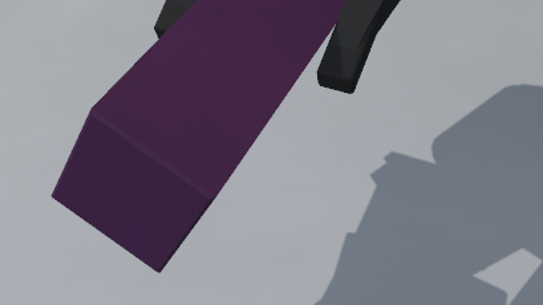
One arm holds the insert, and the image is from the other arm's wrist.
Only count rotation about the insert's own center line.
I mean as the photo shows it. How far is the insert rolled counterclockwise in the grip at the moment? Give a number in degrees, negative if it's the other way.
-24
